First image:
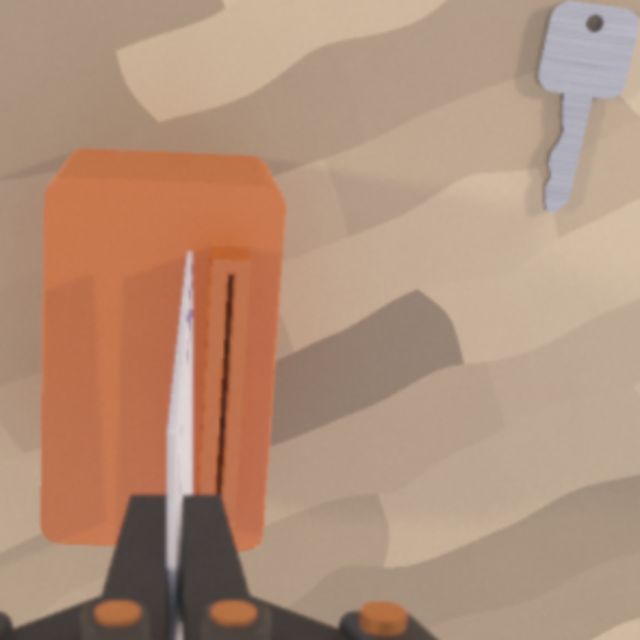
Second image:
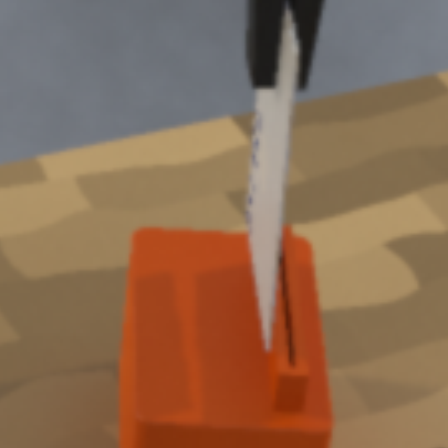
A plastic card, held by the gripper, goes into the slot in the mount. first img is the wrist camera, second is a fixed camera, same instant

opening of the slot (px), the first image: [223, 409]
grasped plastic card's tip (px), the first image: [189, 386]
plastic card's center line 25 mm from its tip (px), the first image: [186, 437]
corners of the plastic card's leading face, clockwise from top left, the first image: [187, 259], [192, 259], [191, 506], [187, 506]
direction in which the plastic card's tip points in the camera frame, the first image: [0.04, -0.28, 0.96]
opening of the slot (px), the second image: [285, 297]
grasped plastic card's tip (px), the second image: [257, 282]
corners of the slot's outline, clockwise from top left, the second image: [276, 235], [281, 235], [294, 363], [289, 363]
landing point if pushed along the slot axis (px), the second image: [257, 284]
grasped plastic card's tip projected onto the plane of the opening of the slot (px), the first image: [189, 385]
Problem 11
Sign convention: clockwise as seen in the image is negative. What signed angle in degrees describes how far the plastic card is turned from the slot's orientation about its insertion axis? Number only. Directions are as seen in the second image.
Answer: 2
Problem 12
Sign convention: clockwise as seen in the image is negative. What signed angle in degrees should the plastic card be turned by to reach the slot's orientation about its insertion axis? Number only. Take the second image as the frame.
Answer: -2
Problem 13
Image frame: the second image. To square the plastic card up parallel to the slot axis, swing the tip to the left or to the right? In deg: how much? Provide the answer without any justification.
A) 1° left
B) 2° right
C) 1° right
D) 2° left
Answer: D
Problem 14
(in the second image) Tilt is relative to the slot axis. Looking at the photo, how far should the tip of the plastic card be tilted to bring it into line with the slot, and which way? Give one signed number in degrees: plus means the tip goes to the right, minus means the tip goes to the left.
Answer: -2°
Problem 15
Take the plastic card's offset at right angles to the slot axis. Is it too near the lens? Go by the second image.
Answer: No
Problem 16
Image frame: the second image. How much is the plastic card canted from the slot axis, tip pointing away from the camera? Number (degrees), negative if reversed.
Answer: 1
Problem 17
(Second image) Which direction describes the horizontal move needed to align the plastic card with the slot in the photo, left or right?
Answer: Right
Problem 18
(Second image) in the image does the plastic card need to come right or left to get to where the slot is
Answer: right
